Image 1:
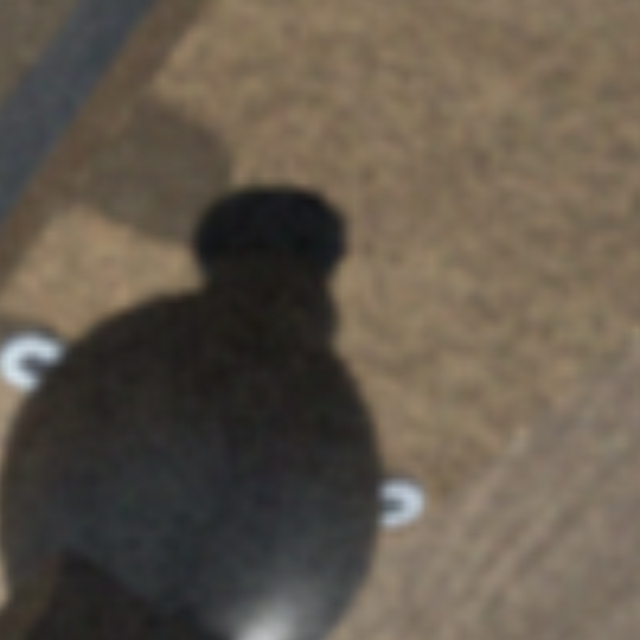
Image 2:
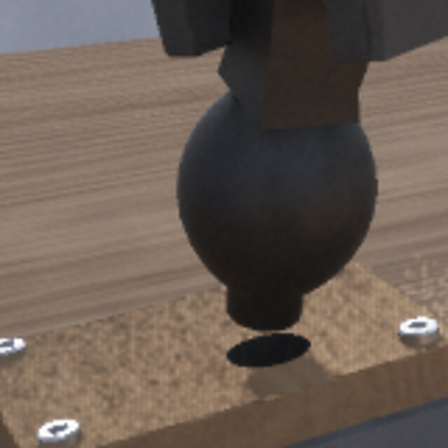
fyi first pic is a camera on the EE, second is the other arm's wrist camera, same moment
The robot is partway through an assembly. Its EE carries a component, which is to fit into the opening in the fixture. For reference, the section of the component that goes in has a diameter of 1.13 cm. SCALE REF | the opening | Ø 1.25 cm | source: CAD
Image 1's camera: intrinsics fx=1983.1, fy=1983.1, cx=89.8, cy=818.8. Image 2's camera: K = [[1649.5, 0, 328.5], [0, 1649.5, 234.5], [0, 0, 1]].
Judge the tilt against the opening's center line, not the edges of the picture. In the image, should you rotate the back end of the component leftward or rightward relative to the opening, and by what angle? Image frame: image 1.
Rightward, 18°

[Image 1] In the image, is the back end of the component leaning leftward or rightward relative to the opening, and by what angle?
Leftward, 18°
